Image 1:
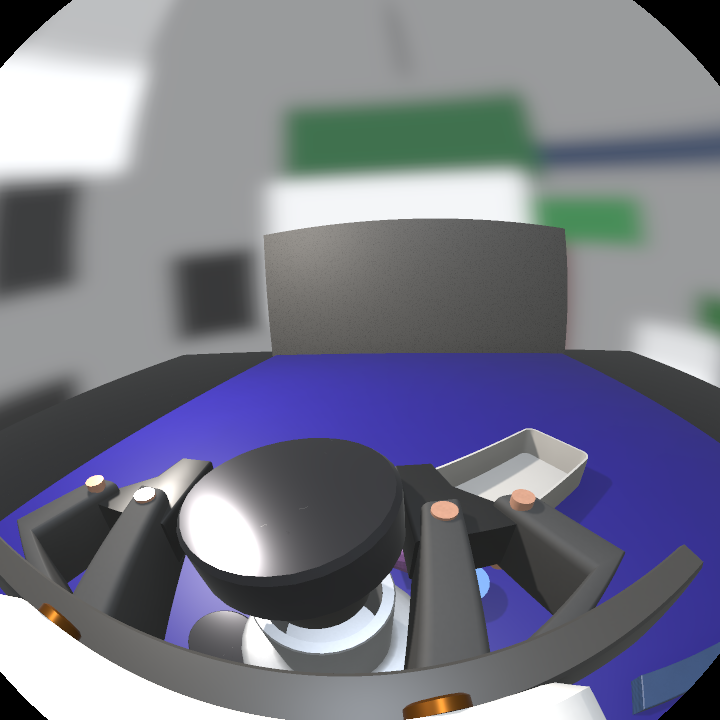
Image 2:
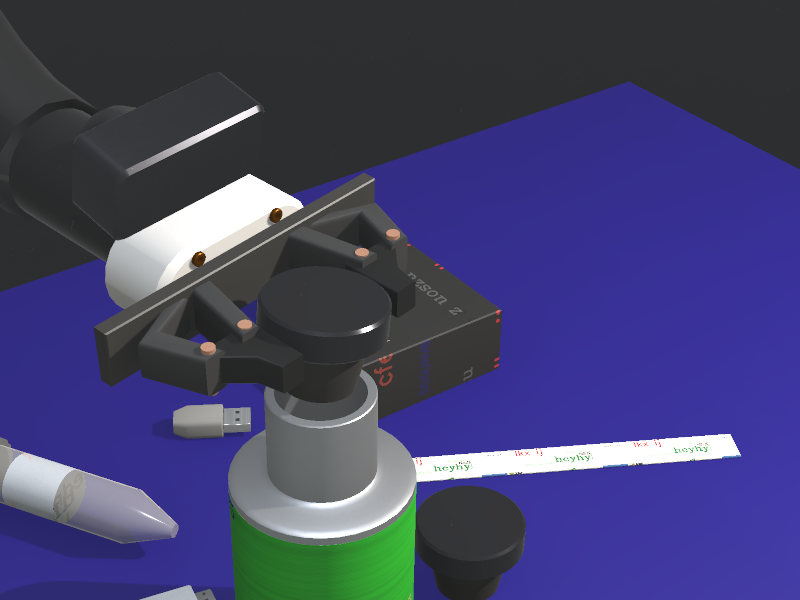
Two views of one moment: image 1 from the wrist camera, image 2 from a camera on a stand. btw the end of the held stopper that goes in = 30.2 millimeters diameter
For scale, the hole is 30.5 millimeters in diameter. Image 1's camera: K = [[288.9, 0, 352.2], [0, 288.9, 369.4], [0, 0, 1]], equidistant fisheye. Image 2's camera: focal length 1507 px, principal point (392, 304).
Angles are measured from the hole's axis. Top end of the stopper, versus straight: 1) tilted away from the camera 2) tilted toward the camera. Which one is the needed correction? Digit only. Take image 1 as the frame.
2
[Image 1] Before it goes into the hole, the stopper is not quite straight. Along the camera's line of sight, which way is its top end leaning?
Away from the camera
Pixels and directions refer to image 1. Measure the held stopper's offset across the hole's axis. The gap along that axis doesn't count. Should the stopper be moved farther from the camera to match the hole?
Yes
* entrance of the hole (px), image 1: (321, 590)
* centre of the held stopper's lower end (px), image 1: (318, 586)
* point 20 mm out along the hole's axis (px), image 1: (309, 542)
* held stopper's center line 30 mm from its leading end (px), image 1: (284, 494)
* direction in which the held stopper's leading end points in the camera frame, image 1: [0.14, 0.96, 0.23]
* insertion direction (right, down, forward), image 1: [0.05, 0.97, 0.25]
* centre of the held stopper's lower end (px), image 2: (318, 381)
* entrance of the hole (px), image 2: (321, 391)
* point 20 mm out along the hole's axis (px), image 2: (320, 341)
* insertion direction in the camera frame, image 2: [-0.01, 0.83, 0.55]
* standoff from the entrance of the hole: 0.0038 m
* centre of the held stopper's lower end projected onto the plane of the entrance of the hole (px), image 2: (318, 390)
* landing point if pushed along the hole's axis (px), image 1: (320, 593)
